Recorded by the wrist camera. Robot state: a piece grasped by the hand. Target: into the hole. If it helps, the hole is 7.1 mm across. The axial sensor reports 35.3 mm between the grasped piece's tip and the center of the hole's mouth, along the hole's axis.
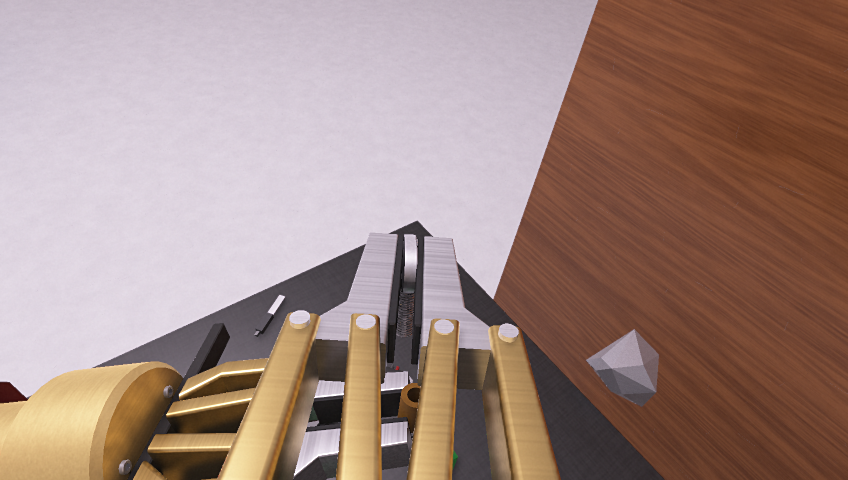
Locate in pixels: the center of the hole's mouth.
(416, 395)

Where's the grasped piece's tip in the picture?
(403, 332)

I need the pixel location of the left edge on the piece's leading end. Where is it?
(395, 331)

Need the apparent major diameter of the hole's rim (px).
19 px

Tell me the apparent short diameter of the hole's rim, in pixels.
15 px

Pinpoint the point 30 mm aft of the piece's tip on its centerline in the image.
(410, 253)

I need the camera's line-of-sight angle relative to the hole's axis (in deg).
40.6°

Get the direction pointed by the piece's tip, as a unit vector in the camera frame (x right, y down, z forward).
[-0.08, 0.89, 0.45]

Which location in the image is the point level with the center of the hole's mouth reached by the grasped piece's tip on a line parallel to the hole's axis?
(393, 403)

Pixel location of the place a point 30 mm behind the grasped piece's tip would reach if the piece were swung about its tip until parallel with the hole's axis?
(414, 257)

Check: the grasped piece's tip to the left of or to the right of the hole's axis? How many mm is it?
Left, 7.9 mm

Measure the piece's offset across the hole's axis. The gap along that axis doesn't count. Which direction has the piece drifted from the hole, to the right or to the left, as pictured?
It has drifted to the left.

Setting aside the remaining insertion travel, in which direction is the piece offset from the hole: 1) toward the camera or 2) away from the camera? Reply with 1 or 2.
1

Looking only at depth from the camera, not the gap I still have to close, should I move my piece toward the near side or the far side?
Toward the far side.

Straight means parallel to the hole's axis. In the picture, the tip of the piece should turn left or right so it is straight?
left

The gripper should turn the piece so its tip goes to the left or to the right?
So the tip goes to the left.

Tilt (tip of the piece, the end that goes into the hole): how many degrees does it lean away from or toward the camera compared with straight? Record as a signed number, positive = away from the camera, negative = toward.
-3.9°

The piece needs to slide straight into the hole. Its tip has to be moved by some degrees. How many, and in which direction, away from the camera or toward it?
3.9 degrees, away from the camera.
